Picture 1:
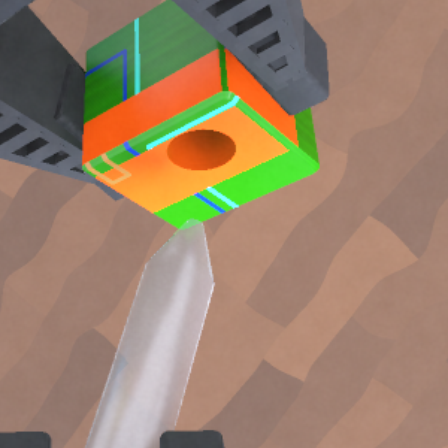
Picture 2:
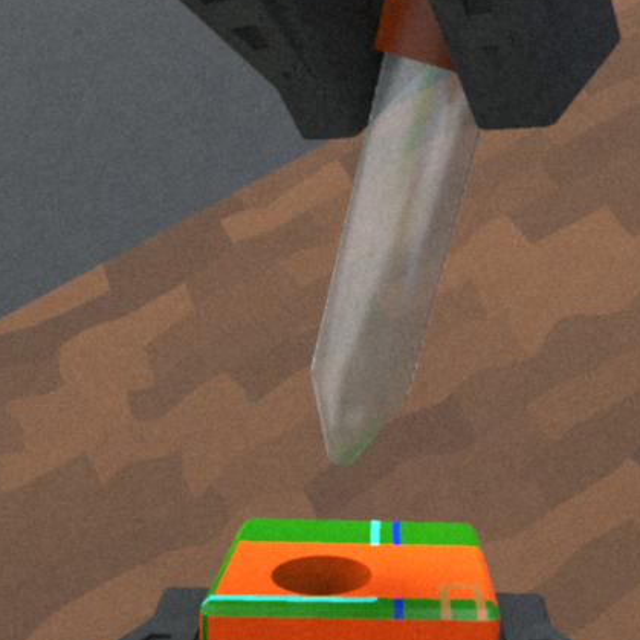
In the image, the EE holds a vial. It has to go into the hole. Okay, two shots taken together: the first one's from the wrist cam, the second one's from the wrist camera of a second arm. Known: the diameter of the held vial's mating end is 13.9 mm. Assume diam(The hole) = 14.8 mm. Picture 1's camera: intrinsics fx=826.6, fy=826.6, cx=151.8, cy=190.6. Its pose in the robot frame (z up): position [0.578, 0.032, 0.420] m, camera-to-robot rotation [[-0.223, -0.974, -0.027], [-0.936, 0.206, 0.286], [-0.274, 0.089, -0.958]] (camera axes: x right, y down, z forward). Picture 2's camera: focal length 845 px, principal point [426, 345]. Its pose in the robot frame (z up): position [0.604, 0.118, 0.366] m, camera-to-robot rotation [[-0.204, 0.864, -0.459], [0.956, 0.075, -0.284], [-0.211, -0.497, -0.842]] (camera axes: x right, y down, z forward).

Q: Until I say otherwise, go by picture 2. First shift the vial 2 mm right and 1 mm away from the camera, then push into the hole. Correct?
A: Not yet. That move goes the wrong way. Swing the vial's tail end 11° left and 13° away from the camera, pivoting on its leading end. Move the vial 2 mm left and 1 mm away from the camera. Then slide it straight in.
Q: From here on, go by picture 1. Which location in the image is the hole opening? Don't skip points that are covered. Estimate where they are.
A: [201, 150]
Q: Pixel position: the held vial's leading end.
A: [195, 223]
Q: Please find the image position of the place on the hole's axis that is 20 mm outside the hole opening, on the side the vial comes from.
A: [206, 231]
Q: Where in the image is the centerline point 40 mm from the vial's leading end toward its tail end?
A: [139, 409]
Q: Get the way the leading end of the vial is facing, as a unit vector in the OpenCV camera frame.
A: [0.27, -0.79, 0.54]
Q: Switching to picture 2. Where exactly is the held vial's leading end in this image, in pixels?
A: [340, 459]
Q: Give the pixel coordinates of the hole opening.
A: [321, 574]
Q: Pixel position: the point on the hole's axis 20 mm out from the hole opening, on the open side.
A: [325, 441]
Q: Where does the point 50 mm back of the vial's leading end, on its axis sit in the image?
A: [429, 110]
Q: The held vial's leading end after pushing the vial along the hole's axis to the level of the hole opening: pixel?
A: [337, 576]
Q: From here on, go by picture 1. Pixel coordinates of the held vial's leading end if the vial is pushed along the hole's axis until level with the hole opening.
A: [191, 153]
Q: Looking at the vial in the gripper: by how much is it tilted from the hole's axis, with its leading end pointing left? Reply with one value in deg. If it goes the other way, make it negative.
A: -17
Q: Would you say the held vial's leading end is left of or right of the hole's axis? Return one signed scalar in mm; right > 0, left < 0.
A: -2
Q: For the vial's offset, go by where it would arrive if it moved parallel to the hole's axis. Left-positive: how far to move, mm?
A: -2 mm
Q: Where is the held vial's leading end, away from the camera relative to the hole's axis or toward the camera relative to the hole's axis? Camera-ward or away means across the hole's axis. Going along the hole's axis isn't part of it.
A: Away
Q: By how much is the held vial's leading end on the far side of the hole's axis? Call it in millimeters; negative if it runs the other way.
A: +1
